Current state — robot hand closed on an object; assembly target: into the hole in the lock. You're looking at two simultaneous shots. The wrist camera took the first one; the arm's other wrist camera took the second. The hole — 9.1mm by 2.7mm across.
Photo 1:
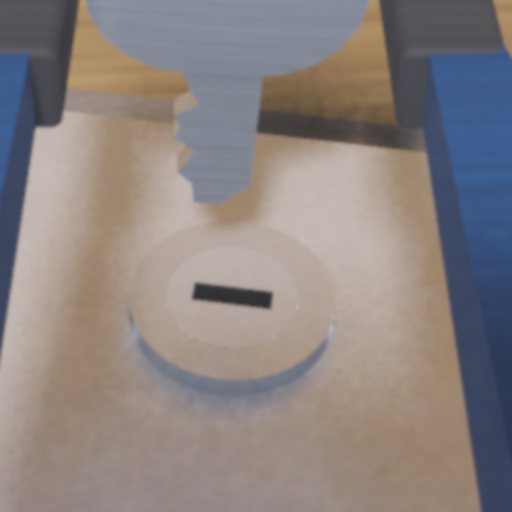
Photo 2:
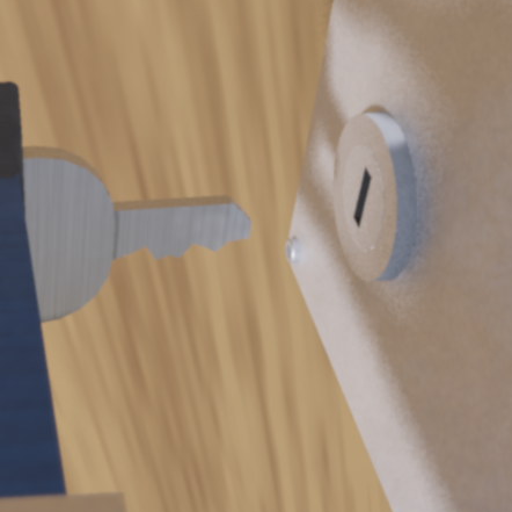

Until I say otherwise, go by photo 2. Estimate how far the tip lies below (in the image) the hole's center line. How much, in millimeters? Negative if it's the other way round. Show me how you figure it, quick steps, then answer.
Tip at [247, 225], hole at [362, 197]
Gap along the axis ≈ 15.8 mm
Pushed straight in, it lands at [358, 218]
Its miss has a component of 19.9 px toward the bottom of the picture
Scale that way ≈ 7.14 px/mm
Offset = 19.9 / 7.14 = 2.8 mm
=> 2.8

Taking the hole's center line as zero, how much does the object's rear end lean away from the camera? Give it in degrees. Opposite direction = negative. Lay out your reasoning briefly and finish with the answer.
If it were straight, the object would be seen about 75° from end-on
It's seen about 71° from end-on
Its rear end leans 75 - 71 = 4° nearer to the camera, so its tip points further from the camera
=> -4

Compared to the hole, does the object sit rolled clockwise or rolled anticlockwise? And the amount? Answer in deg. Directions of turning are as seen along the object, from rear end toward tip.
7° anticlockwise

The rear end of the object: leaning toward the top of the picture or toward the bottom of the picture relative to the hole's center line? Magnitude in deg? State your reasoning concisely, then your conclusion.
Tip at [247, 225]
30 mm back along its center line: [36, 238]
If it were straight, that would be at [35, 238]
The difference has a component of 0.4 px toward the top of the picture
At about 7.19 px/mm, that's 0.4 / 7.19 = 0.1 mm
Its rear end leans asin(0.1 / 30) = 0° that way
=> 0°

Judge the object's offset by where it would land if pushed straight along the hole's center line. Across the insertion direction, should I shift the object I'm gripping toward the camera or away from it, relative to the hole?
I should shift it toward the camera.

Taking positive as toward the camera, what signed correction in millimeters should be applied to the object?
+1.9 mm
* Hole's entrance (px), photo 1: [232, 295]
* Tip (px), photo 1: [206, 194]
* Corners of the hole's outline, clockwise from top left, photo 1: [194, 282], [273, 291], [271, 310], [191, 300]
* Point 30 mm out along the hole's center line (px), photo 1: [243, 97]
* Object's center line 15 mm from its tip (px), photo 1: [215, 95]
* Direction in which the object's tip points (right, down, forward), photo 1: [-0.07, 0.78, 0.63]
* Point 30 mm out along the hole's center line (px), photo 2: [148, 211]
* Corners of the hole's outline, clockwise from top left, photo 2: [365, 165], [372, 177], [359, 229], [353, 217]
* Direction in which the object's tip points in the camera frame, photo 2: [0.99, -0.06, 0.09]
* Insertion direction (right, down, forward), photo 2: [1.00, -0.06, 0.02]
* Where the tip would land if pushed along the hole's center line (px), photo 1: [202, 294]

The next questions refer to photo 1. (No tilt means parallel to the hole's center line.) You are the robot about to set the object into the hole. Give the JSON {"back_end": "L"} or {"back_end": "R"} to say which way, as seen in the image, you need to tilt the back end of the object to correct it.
{"back_end": "L"}

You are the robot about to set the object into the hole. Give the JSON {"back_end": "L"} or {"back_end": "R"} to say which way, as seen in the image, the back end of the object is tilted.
{"back_end": "R"}

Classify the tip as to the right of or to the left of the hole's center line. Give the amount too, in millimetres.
3.4 mm left
